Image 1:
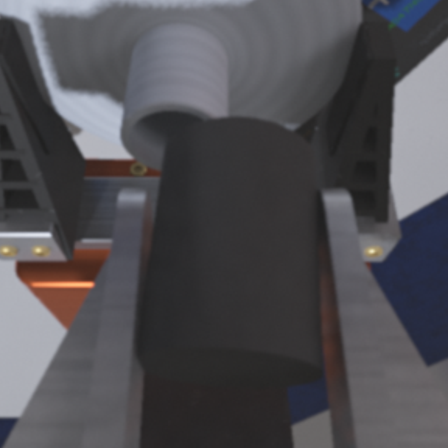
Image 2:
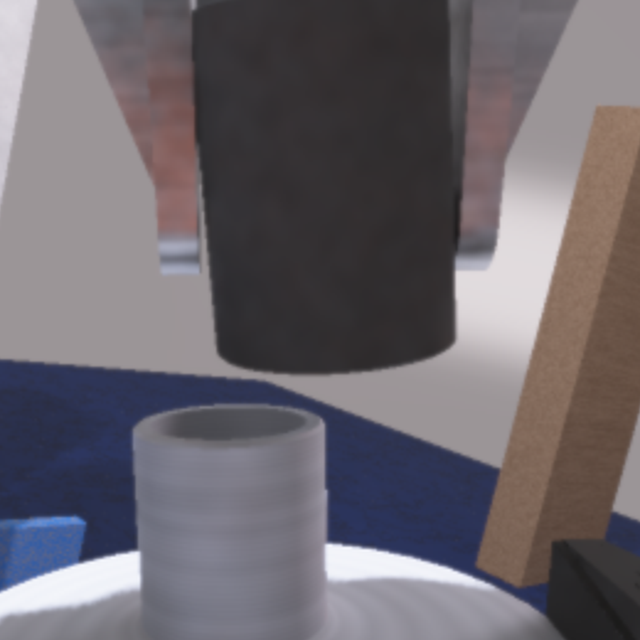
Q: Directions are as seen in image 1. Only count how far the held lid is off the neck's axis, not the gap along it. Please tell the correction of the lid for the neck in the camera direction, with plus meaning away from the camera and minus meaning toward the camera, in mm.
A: +4 mm
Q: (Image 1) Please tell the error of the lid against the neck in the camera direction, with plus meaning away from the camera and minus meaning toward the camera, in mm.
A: -4 mm
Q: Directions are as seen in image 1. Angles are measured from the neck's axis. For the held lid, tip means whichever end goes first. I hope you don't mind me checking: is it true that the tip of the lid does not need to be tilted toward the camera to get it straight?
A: Yes
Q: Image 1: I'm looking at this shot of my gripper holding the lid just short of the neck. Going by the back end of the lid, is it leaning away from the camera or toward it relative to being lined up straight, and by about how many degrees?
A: Away from the camera, 6°
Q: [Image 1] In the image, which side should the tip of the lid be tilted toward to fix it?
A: Left
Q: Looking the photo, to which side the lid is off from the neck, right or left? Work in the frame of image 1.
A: Right
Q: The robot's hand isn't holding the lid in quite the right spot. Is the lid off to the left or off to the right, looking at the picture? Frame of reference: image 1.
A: It's off to the right.
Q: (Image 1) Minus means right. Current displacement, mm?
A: -10 mm
